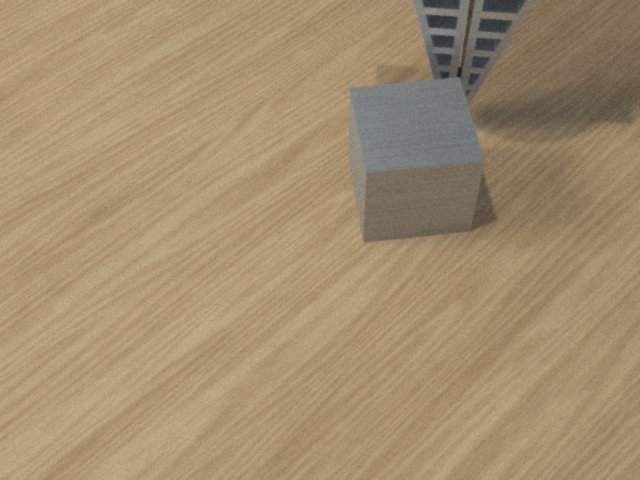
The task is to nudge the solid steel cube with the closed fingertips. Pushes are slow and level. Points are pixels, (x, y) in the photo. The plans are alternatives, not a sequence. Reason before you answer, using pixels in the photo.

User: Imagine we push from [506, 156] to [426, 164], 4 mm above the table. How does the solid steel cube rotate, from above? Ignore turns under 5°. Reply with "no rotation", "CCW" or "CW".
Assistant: Center of mass: [410, 160]
Looking along the push, its line passes 12 mm right of the center of mass.
Pushing on the right turns it counterclockwise.
Answer: CCW

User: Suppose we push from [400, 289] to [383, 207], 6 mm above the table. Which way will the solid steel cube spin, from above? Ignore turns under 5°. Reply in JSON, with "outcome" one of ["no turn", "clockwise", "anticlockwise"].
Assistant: Center of mass: [410, 160]
Looking along the push, its line passes 12 mm left of the center of mass.
Pushing on the left turns it clockwise.
Answer: {"outcome": "clockwise"}

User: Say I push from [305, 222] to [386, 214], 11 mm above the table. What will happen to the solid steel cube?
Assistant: Center of mass: [410, 160]
Looking along the push, its line passes 17 mm right of the center of mass.
Pushing on the right turns it counterclockwise.
Answer: It slides, and turns counterclockwise by about 25° (seen from above).

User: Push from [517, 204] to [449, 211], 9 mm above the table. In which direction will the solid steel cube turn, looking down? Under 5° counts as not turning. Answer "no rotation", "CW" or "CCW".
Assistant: Center of mass: [410, 160]
Looking along the push, its line passes 17 mm left of the center of mass.
Pushing on the left turns it clockwise.
Answer: CW

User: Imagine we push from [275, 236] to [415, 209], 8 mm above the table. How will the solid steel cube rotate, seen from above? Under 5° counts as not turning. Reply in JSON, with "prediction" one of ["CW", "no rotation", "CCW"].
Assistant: Center of mass: [410, 160]
Looking along the push, its line passes 14 mm right of the center of mass.
Pushing on the right turns it counterclockwise.
Answer: {"prediction": "CCW"}

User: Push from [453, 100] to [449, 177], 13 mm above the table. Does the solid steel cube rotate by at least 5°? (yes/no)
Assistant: Center of mass: [410, 160]
Looking along the push, its line passes 16 mm left of the center of mass.
Pushing on the left turns it clockwise.
Answer: yes
